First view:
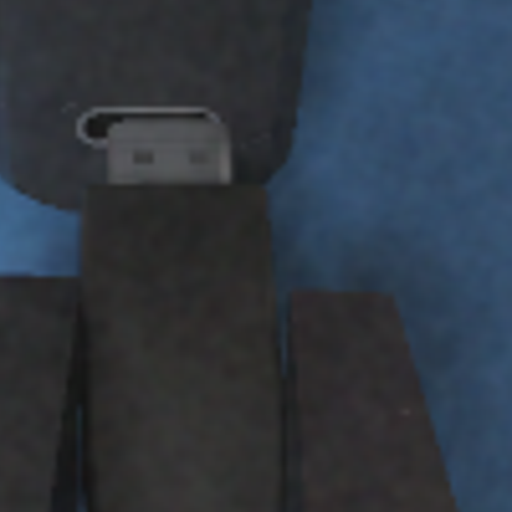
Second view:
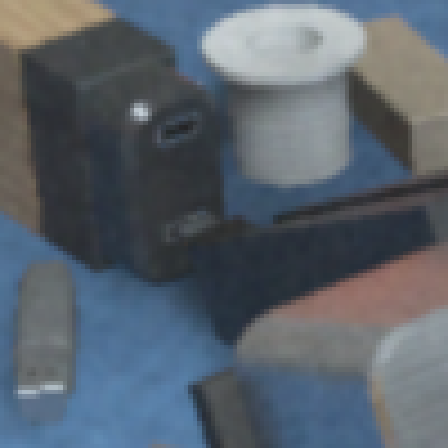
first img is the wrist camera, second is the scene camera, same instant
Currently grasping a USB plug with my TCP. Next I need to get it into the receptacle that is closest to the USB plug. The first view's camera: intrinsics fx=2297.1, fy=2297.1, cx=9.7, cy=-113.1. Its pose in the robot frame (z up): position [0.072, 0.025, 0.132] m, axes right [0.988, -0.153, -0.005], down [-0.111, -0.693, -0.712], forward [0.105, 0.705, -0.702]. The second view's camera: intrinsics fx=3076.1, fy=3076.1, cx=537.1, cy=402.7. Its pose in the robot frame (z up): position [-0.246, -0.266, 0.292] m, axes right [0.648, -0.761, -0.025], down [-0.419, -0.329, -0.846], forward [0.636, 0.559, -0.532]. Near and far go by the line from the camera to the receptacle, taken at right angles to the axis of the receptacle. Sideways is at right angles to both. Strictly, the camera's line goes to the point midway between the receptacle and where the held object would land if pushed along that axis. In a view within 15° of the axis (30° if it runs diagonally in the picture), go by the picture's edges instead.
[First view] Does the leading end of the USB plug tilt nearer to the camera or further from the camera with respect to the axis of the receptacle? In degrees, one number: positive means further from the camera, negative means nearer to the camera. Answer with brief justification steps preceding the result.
If it were straight, the USB plug would be seen about 51° from end-on
It's seen about 51° from end-on
Its tail end leans 51 - 51 = 0°
Answer: 0
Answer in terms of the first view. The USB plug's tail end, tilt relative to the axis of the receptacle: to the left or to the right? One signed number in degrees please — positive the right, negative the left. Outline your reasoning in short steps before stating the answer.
Leading end at [168, 130]
20 mm back along its center line: [180, 384]
If it were straight, that would be at [182, 384]
The difference has a component of 3.0 px to the left
At about 16.38 px/mm, that's 3.0 / 16.38 = 0.2 mm
Its tail end leans asin(0.2 / 20) = 1° that way, so its leading end points to the right
Answer: -1
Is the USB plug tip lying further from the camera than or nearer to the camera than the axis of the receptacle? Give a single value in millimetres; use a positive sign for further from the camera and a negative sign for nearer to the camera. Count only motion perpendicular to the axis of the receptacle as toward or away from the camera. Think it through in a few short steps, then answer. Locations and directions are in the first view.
The first view: leading end at [168, 130], receptacle at [149, 126]
The second view: leading end at [193, 226], receptacle at [187, 227]
Let g be the gap along the axis, d the offset away from the first view's camera, and s the offset to the right in the first view
s ≈ 1.3 mm
In the first view it looks 0.3 mm out along the axis: 0.77 g + 0.63 d = 0.3
In the second view it looks -0.8 mm across the axis (down is positive): 0.65 d - 0.76 s = -0.8
Solving: g = 0.2 mm, d = 0.3 mm
Answer: 0.3
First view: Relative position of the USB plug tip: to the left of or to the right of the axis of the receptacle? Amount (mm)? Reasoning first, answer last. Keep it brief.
Leading end at [168, 130], receptacle at [149, 126]
Gap along the axis ≈ 0.2 mm
Pushed straight in, it lands at [168, 127]
Its miss has a component of 19.0 px to the right
Scale that way ≈ 14.86 px/mm
Offset = 19.0 / 14.86 = 1.3 mm
Answer: right, 1.3 mm
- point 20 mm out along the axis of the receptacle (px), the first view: [161, 380]
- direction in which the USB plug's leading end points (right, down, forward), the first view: [0.01, -0.70, 0.71]
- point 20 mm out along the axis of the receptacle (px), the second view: [249, 265]
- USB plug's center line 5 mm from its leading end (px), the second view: [208, 235]
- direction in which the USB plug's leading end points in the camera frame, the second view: [-0.64, -0.40, 0.66]
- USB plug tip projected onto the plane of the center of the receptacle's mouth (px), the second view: [193, 225]
